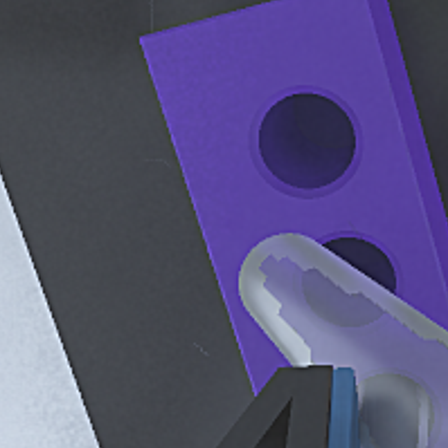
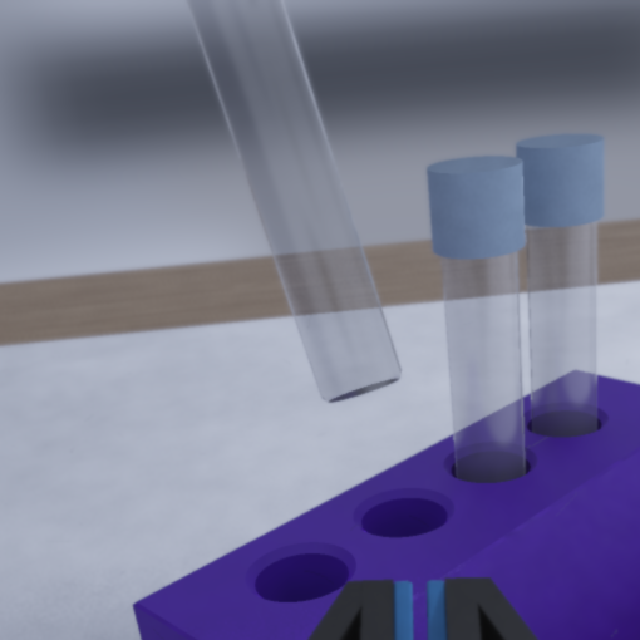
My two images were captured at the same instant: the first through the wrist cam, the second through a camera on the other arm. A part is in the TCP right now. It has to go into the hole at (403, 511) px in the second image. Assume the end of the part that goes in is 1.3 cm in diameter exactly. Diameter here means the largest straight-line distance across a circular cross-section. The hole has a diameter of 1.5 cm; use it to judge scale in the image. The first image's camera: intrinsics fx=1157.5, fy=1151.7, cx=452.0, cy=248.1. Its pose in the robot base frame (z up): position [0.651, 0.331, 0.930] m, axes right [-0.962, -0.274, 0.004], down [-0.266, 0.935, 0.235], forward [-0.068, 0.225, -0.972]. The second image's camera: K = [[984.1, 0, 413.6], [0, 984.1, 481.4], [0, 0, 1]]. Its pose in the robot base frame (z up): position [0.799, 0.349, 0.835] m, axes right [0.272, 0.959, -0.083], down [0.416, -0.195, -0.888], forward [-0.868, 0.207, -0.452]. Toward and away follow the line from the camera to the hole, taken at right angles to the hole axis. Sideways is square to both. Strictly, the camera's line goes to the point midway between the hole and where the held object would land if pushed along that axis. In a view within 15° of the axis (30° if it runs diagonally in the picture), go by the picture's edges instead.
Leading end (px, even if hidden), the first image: [286, 280]
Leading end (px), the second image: [363, 390]
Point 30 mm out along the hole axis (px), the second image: [387, 346]
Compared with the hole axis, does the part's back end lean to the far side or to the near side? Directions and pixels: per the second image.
Far side
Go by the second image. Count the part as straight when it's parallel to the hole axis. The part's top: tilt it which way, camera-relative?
Toward the camera.
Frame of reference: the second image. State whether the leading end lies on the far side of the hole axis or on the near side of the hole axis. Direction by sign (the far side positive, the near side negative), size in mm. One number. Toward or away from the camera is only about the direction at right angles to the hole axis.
-8.9
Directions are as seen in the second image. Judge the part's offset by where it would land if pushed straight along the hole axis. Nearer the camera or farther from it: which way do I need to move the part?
Farther from it.
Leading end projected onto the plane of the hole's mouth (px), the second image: [380, 540]
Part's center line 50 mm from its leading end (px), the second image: [253, 56]
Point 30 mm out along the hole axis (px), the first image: [329, 345]
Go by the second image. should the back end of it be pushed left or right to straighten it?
right
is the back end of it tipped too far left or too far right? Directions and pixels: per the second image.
left
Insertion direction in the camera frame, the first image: [0.00, -0.24, 0.97]
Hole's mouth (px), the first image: [348, 285]
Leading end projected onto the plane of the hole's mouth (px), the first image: [309, 235]
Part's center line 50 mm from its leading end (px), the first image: [395, 379]
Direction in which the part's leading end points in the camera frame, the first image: [-0.34, -0.16, 0.93]
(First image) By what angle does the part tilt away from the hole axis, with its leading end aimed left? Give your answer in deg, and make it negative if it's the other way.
16
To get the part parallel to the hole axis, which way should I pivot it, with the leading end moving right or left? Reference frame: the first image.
Right
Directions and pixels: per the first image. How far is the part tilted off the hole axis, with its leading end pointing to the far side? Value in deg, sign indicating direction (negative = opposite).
11
